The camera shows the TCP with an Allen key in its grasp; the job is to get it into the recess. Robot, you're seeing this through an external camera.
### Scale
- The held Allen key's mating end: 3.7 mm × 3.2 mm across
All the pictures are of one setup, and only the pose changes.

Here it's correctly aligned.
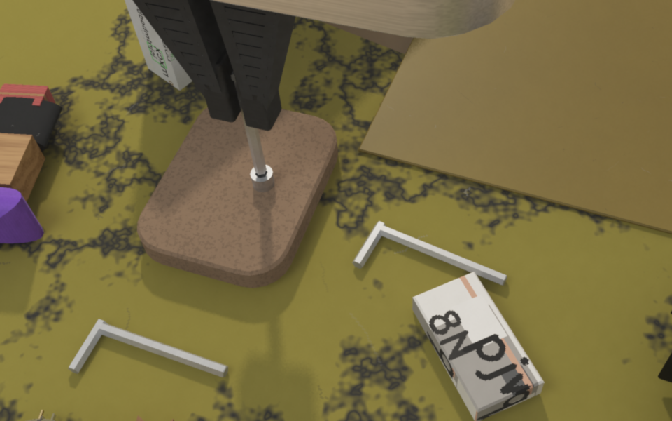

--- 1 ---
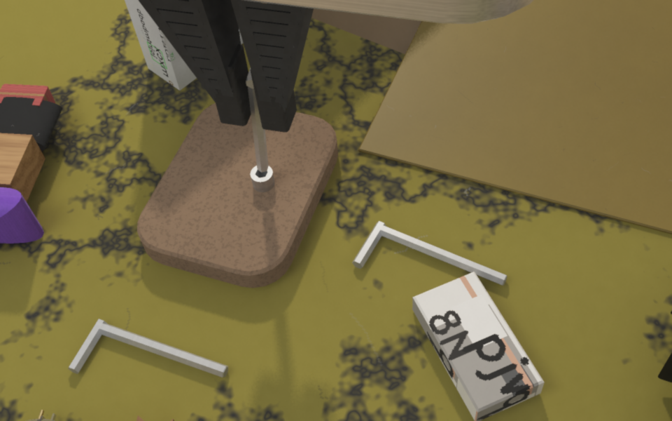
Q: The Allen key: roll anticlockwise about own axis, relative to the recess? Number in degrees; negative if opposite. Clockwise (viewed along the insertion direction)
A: 8
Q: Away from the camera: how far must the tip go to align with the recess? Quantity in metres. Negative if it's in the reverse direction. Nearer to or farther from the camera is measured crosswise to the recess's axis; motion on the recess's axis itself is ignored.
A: 0.001
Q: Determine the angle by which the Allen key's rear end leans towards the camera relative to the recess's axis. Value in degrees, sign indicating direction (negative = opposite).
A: 6
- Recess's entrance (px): (261, 173)

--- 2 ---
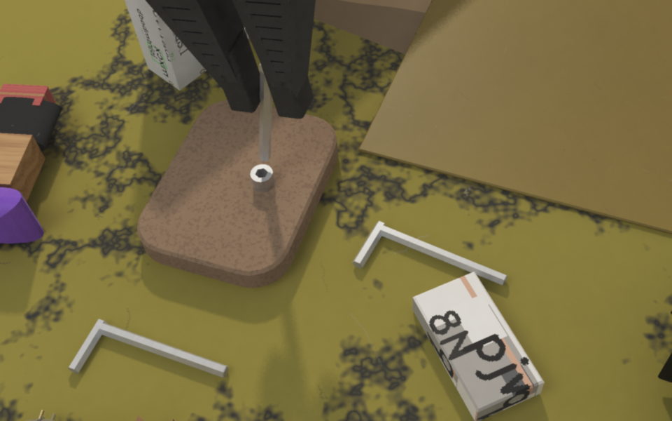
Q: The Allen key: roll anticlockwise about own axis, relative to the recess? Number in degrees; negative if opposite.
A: -1
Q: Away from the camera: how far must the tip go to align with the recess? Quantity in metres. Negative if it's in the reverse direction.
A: -0.003
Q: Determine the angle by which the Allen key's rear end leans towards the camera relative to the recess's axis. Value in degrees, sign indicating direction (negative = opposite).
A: 5
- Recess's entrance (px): (261, 173)

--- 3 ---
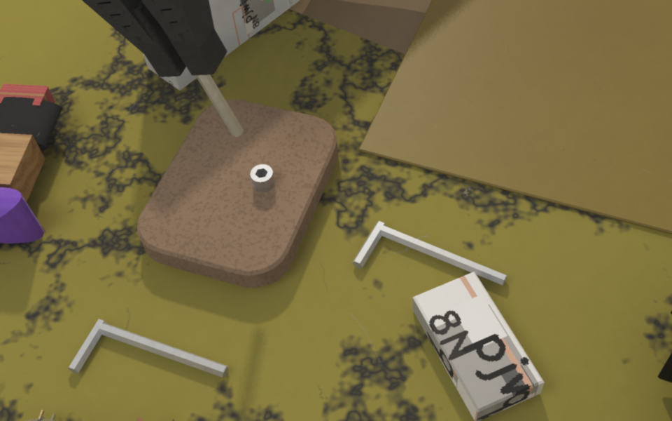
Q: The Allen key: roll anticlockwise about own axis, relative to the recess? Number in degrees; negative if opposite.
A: 5
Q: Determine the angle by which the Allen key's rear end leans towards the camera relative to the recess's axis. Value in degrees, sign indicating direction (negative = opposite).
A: -10
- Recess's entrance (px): (261, 173)

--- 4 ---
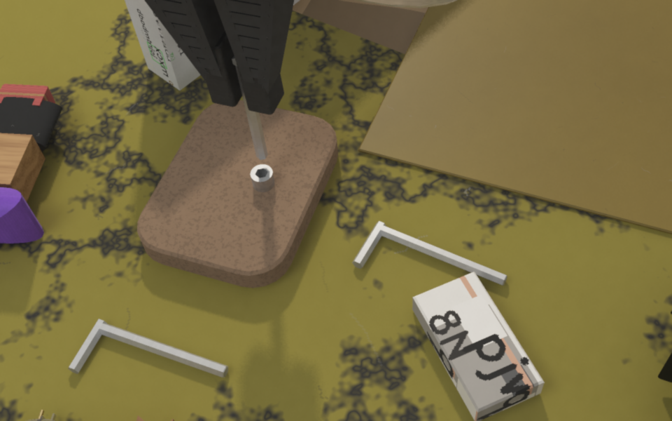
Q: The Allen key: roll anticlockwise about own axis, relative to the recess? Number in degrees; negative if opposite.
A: -1
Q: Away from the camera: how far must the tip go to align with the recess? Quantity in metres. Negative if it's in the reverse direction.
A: -0.004
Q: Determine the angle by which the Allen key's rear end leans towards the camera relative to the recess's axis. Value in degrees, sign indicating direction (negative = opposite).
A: 0
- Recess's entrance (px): (261, 173)

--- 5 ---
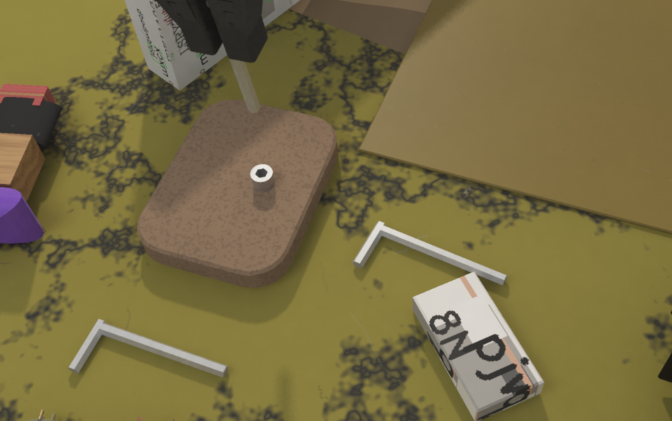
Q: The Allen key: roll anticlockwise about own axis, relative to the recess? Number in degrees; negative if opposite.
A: -1
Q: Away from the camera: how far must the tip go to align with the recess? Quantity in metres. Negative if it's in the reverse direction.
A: 0.000
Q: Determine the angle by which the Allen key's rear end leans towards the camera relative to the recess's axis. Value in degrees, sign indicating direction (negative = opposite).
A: 3
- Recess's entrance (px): (261, 173)
